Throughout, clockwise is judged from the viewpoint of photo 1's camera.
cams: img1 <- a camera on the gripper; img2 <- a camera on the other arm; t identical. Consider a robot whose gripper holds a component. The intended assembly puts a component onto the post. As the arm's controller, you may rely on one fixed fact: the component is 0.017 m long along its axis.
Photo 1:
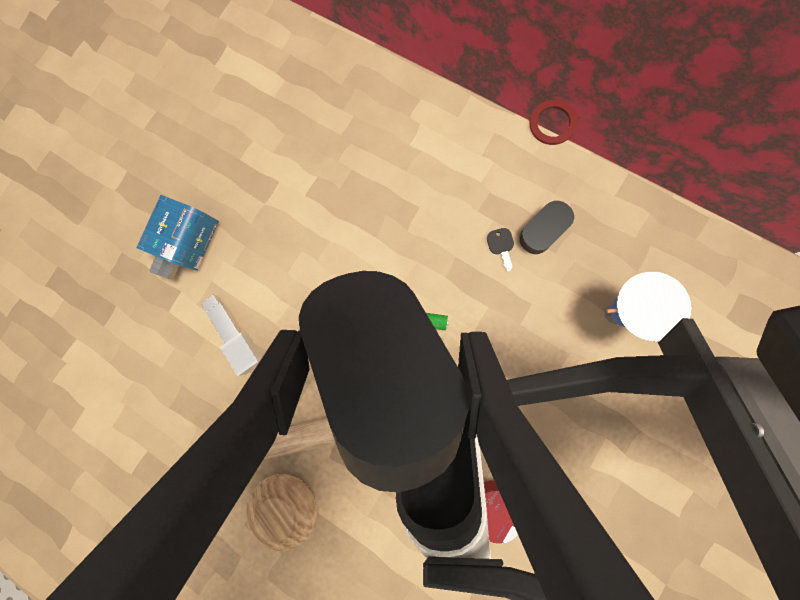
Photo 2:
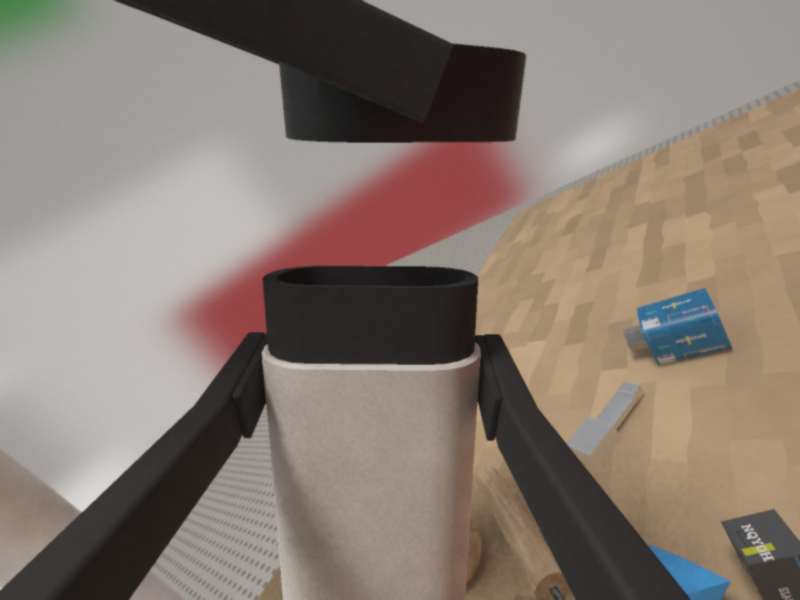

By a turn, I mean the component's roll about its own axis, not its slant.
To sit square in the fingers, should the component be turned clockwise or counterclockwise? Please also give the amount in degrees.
Clockwise, 24°
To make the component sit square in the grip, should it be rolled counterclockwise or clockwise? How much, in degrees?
Clockwise, 24°
